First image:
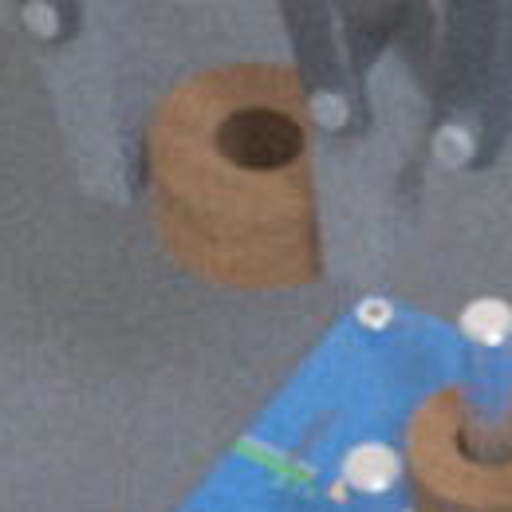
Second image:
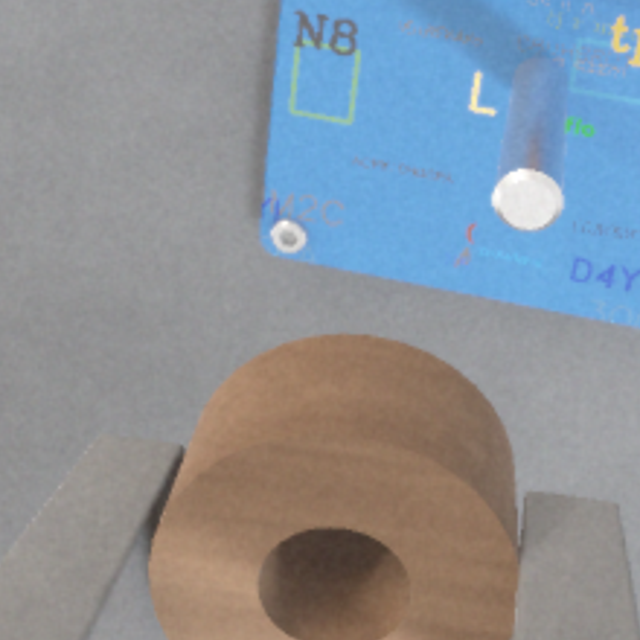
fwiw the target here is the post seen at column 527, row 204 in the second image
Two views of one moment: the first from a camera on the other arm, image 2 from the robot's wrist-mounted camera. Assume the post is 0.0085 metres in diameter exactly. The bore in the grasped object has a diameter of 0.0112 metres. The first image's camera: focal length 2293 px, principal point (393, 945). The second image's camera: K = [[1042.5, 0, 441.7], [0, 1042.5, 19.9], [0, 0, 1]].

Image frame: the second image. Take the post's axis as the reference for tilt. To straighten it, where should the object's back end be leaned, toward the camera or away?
It should be leaned away from the camera.
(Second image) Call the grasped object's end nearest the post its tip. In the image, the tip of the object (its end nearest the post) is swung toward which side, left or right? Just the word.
left
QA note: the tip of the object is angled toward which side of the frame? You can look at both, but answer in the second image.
Left
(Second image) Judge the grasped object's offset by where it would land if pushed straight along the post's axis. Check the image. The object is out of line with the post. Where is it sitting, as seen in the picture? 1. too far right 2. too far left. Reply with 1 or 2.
2
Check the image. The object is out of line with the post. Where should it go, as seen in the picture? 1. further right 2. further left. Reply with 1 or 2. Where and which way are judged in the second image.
1
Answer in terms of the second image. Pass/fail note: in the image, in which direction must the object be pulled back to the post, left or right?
Right
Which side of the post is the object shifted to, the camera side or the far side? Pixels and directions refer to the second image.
The far side, 3.4 mm.
